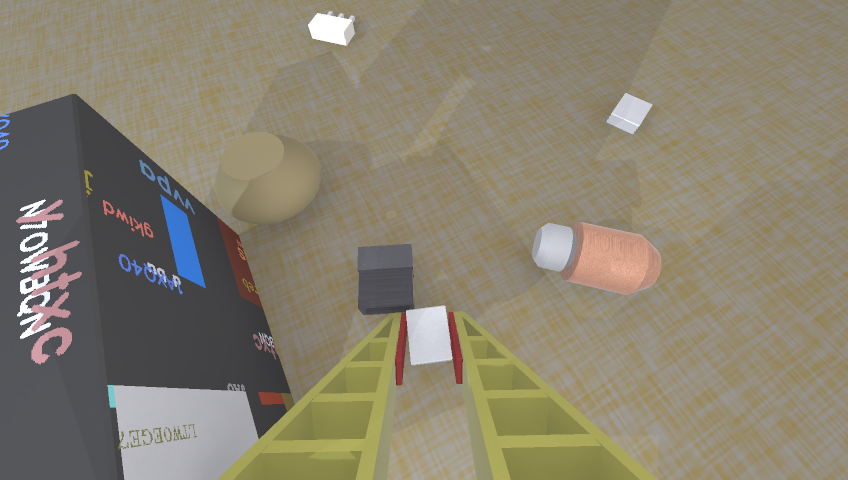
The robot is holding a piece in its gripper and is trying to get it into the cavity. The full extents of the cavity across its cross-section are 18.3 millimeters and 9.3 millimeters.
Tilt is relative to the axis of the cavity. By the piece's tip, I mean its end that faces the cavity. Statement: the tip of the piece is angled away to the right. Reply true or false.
false

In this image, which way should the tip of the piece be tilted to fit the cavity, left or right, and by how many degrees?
Right, 3 degrees

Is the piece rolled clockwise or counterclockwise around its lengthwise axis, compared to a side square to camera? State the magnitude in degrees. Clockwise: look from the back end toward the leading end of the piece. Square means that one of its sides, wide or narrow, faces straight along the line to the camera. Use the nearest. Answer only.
Clockwise, 1°

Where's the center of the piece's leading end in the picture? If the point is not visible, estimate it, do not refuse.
(425, 309)

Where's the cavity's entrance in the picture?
(387, 309)

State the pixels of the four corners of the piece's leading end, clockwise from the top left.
(405, 309), (445, 305), (444, 308), (406, 313)

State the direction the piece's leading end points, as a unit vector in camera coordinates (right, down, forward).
[-0.12, -0.90, 0.42]

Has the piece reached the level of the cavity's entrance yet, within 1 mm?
Yes

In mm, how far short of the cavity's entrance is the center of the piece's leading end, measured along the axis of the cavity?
1 mm

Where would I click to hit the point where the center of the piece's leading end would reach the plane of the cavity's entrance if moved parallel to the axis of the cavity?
(425, 307)

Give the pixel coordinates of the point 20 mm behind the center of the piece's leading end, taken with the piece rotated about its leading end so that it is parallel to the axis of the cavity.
(428, 362)
